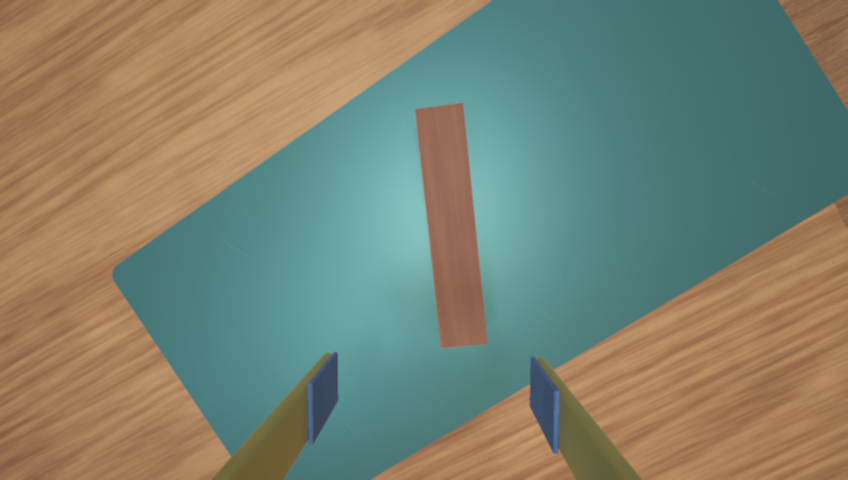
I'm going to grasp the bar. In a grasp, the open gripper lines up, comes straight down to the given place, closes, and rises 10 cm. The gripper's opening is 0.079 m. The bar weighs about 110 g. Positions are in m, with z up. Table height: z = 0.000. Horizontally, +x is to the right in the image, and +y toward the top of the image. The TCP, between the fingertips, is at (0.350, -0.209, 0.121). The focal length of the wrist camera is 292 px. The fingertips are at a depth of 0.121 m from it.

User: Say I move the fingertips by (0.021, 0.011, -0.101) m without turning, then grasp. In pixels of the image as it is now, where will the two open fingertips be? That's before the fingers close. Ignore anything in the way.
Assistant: (411, 294) and (517, 295)

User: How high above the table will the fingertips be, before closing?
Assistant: 0.020 m

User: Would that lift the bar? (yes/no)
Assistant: yes

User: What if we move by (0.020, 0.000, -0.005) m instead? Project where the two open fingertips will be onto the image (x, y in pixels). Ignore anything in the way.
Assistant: (387, 371) and (574, 375)

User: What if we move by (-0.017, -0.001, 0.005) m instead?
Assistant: (293, 385) and (490, 390)

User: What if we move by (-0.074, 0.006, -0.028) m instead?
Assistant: (219, 334) and (367, 337)

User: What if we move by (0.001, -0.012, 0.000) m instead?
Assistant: (341, 403) and (532, 409)
